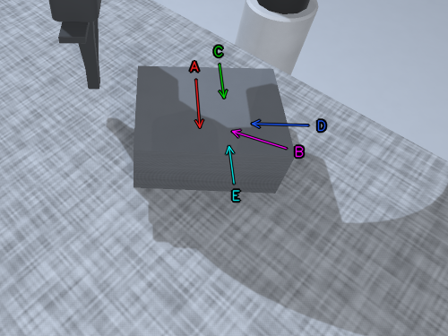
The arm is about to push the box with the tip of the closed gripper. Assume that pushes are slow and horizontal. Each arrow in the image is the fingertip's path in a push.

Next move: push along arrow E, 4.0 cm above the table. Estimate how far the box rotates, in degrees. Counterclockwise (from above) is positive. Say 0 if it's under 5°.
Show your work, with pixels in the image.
The push goes from (234, 183) to (229, 146).
In the image, it goes mostly up.
The center of mass is at (204, 127). Projected to the push's height, it's at (205, 119).
The push's line passes right of the center of mass.
Pushing up, right of the center of mass, turns it counterclockwise.
Answer: 8
